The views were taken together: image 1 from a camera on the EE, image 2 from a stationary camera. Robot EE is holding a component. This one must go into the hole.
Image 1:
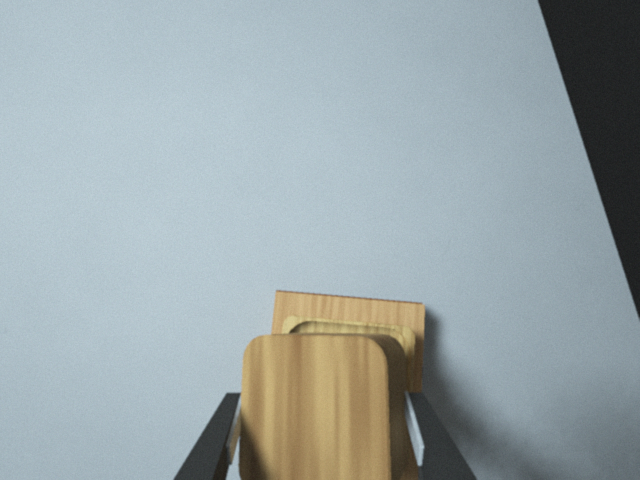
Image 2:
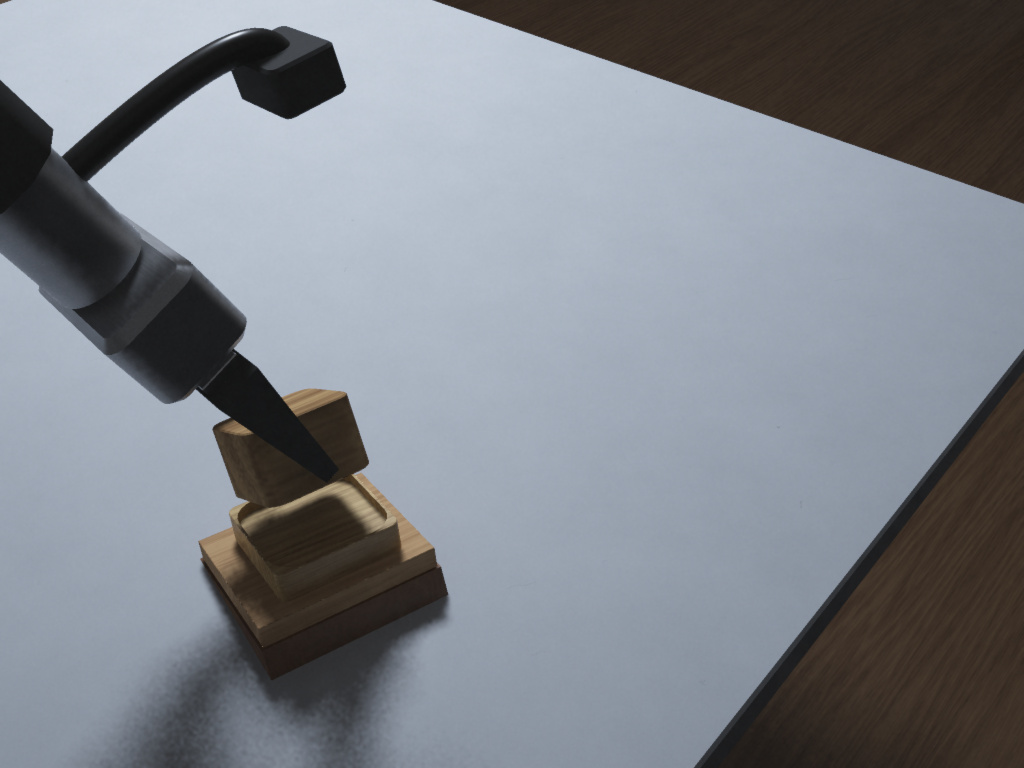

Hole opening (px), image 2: (311, 515)
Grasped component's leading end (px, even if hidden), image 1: (342, 399)
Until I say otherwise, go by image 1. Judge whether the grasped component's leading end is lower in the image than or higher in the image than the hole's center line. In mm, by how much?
0 mm
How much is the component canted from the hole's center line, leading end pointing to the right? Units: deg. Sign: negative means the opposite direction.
21
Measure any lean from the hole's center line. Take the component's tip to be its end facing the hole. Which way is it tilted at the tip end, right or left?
right
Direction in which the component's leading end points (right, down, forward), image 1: [0.37, 0.19, 0.91]
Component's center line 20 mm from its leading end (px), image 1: (326, 408)
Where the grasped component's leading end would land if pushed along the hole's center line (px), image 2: (310, 513)
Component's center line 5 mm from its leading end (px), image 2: (299, 471)
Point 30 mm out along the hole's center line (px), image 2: (301, 468)
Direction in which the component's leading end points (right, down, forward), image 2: [0.28, 0.94, 0.22]
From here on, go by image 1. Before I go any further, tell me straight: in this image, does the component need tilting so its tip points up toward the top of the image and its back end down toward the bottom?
Yes
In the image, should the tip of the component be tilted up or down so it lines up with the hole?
up
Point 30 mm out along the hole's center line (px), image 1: (348, 404)
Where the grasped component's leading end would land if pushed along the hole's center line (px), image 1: (340, 389)
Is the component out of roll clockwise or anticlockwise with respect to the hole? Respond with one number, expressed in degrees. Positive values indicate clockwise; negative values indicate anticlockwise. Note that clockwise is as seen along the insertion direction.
-5
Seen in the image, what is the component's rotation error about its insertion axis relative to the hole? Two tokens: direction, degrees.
anticlockwise 5
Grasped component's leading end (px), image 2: (302, 480)
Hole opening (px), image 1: (344, 390)
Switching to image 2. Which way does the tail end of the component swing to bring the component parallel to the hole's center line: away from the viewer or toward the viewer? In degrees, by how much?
20° toward
